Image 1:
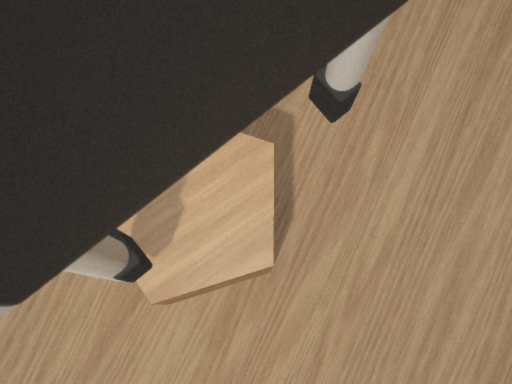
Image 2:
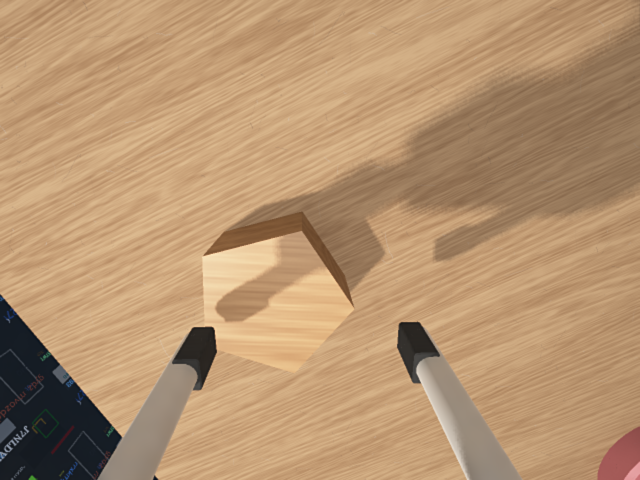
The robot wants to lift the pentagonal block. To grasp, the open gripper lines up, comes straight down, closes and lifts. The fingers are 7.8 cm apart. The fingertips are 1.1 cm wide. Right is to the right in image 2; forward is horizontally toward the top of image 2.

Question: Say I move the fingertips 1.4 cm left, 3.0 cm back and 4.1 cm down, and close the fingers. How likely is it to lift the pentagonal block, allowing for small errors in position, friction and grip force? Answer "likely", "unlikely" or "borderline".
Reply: unlikely

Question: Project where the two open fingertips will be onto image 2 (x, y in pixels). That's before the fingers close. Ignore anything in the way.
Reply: (214, 346) and (352, 342)

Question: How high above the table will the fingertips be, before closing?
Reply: 1.8 cm

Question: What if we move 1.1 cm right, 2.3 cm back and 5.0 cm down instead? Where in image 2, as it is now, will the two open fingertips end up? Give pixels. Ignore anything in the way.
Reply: (259, 325) and (391, 322)

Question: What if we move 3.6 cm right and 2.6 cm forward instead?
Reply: (298, 281) and (486, 278)

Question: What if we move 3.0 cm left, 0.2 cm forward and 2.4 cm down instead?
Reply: (164, 310) and (324, 307)

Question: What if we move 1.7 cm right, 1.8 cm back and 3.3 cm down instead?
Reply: (267, 333) and (411, 329)

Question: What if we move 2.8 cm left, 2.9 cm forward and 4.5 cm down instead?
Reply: (178, 244) and (326, 242)

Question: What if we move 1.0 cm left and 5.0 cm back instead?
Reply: (202, 434) and (368, 428)
